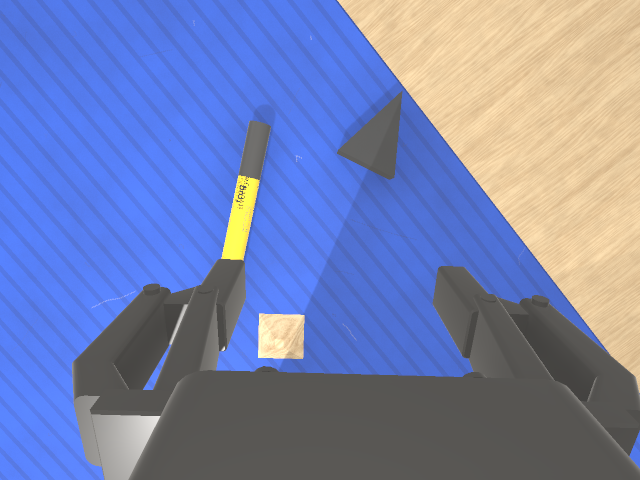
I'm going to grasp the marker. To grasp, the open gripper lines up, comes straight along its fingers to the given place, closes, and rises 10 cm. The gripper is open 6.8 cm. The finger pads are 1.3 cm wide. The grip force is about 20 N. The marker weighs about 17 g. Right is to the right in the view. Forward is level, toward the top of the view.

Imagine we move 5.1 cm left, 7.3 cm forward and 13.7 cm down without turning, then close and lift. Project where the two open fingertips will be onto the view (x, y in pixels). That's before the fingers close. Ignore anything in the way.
(207, 141) and (304, 145)

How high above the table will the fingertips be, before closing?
2.1 cm

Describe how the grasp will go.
The fingers miss it, and close on air.
